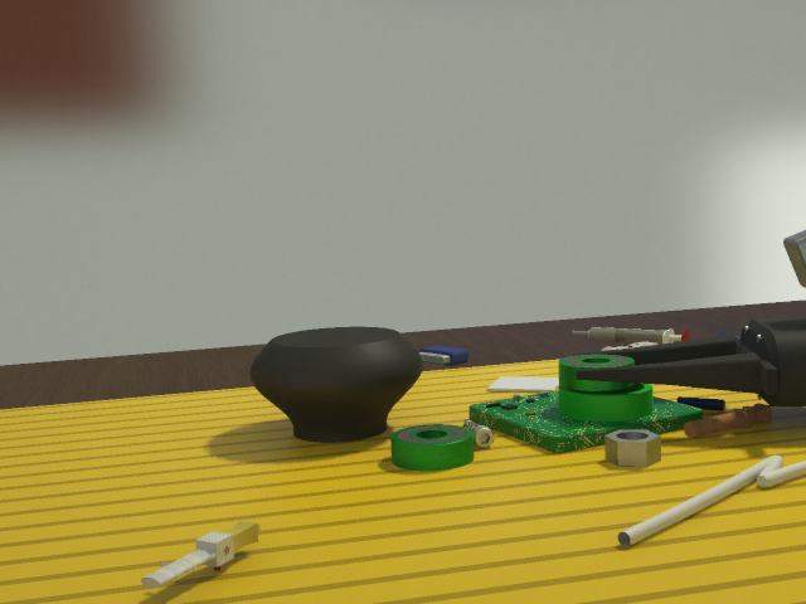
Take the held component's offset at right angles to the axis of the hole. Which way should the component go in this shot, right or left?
It should go right.

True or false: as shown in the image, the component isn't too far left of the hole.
False

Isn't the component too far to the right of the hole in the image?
No
